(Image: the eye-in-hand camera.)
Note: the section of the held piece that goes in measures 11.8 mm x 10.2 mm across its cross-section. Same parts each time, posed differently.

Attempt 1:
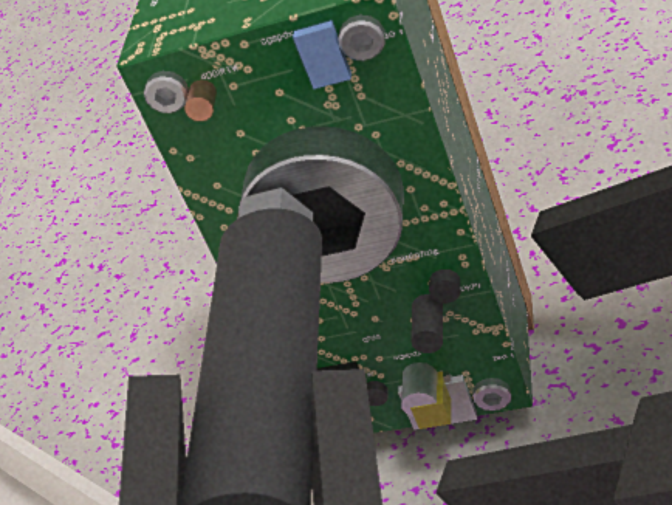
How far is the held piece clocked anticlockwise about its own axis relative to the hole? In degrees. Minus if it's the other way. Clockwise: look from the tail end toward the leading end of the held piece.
-2
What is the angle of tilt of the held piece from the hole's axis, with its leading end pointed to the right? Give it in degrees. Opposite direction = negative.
-2
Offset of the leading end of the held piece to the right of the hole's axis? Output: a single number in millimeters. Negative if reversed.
-6.6
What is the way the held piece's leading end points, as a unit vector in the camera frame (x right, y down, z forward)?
[0.10, -0.59, 0.80]
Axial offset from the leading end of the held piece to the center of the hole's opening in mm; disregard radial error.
1.5 mm

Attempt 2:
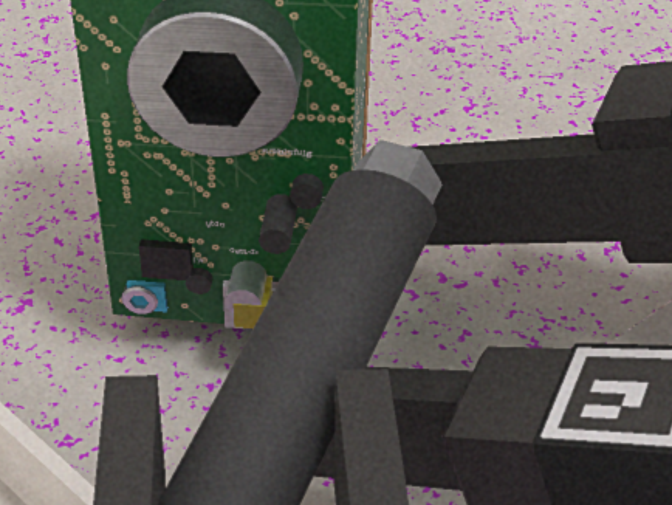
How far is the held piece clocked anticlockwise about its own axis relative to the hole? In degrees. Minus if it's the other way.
0
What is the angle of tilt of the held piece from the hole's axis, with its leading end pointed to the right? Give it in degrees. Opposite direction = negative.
15
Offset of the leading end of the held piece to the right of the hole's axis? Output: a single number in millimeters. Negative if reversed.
27.0
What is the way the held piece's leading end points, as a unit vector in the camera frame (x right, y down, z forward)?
[0.43, -0.74, 0.52]
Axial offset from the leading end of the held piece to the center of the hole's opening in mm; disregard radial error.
5.8 mm

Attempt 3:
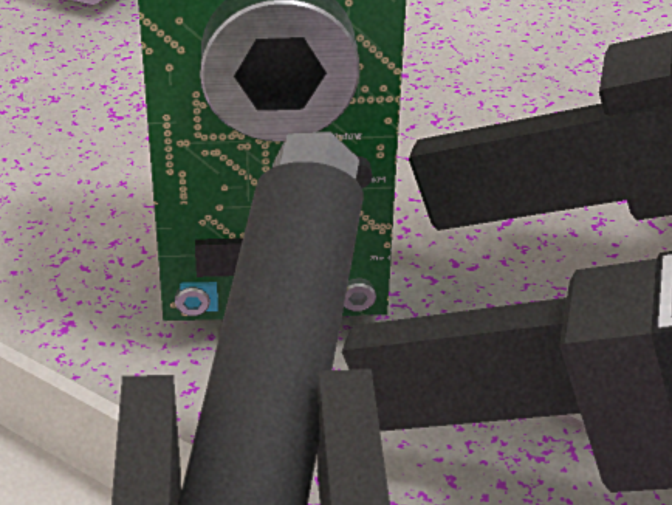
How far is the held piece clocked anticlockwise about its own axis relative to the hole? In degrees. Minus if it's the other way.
11
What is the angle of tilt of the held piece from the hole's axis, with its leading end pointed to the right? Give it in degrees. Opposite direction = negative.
13
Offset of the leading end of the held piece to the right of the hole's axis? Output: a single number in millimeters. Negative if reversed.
3.9
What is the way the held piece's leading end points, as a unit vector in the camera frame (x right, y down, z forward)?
[0.20, -0.78, 0.58]
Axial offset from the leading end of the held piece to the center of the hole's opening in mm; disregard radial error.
20.5 mm

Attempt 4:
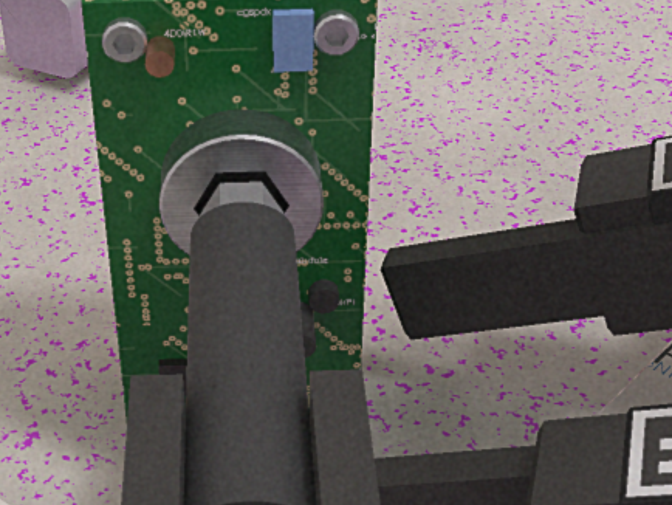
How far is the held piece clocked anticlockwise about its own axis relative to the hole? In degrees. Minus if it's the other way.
0
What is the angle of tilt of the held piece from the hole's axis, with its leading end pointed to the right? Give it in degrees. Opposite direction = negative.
0
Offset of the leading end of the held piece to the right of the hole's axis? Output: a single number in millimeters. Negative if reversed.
0.0
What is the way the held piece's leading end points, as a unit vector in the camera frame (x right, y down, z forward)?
[0.01, -0.63, 0.78]
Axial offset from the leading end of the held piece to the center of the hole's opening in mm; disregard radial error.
1.1 mm

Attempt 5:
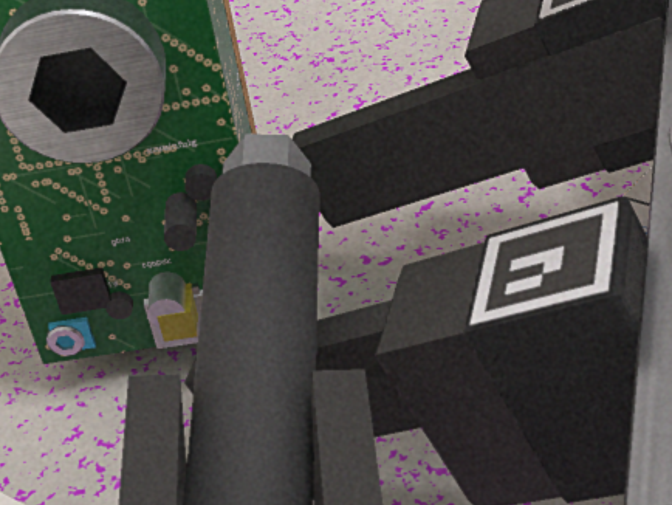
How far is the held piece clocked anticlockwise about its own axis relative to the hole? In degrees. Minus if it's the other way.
-9
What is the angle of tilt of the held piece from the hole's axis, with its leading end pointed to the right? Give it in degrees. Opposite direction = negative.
3
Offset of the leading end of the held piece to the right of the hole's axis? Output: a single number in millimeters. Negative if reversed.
26.0
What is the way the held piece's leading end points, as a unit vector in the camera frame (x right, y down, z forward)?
[0.07, -0.78, 0.62]
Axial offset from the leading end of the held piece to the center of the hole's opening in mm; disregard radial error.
3.2 mm

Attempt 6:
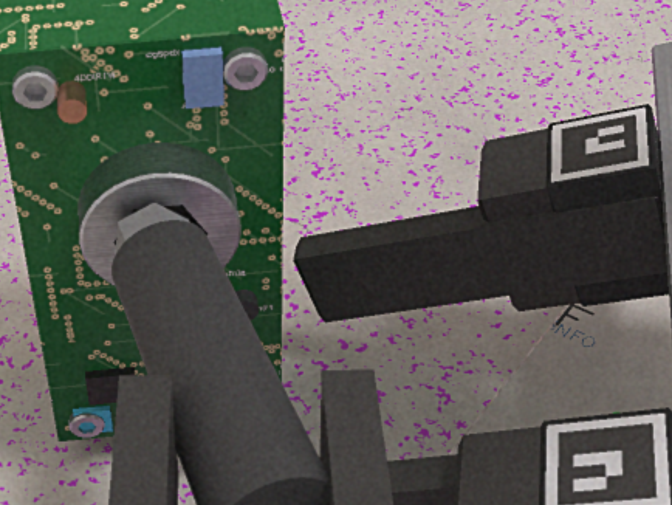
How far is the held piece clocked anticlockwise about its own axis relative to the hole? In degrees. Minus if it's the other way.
20
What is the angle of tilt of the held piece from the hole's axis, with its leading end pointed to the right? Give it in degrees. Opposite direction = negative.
-9
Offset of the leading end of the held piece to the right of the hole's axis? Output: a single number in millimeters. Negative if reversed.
-1.4
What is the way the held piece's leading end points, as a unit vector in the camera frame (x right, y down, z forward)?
[-0.25, -0.54, 0.81]
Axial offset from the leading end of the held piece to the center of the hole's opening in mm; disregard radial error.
1.8 mm

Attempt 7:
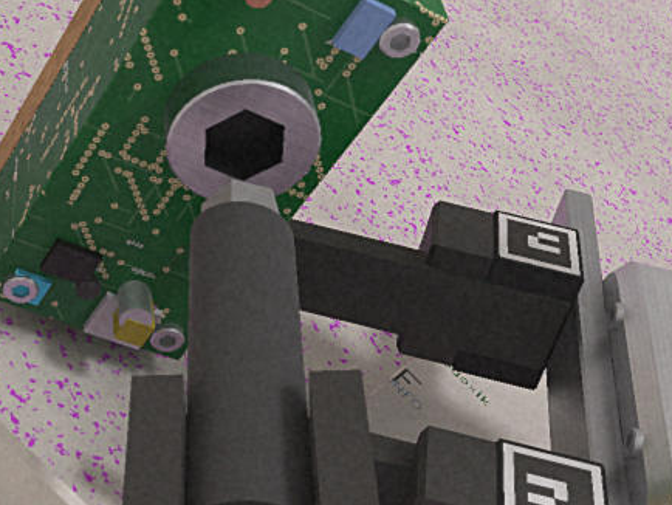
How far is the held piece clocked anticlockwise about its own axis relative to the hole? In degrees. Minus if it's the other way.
15
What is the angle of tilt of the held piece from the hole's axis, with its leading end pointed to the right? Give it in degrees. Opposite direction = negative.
4
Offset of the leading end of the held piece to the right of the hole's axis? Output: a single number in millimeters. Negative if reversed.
-2.0
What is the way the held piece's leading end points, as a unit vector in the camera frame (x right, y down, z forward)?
[0.01, -0.63, 0.78]
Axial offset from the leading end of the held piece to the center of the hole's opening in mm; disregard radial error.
15.4 mm

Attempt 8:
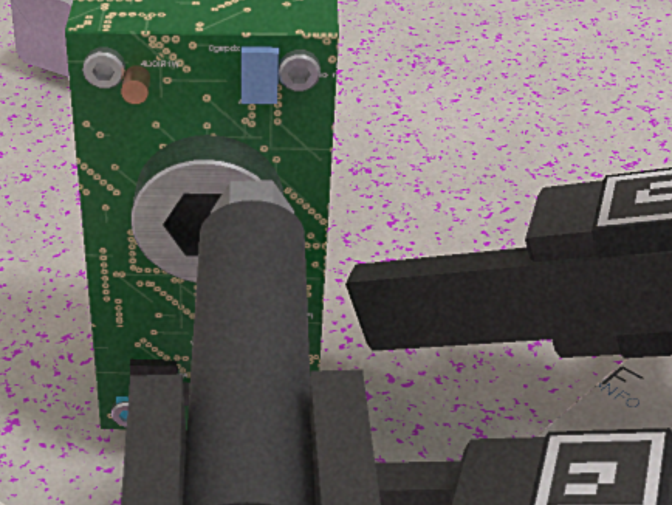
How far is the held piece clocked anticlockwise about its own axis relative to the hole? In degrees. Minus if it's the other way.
2
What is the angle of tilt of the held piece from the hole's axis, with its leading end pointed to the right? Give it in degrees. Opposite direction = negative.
-1
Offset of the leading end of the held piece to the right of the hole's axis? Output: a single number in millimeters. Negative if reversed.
6.5
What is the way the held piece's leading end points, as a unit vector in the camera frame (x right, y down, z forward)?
[0.04, -0.63, 0.77]
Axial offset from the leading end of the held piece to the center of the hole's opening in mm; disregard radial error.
11.0 mm
